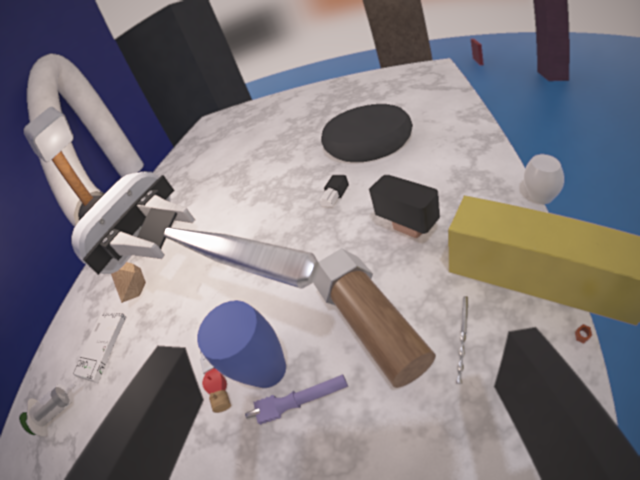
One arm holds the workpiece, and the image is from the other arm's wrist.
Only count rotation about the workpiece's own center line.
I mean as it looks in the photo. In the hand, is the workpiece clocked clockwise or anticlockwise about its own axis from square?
anticlockwise

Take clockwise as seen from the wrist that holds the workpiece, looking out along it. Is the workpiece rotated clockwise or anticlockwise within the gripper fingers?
clockwise

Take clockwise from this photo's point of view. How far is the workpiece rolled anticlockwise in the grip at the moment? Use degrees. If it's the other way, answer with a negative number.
19
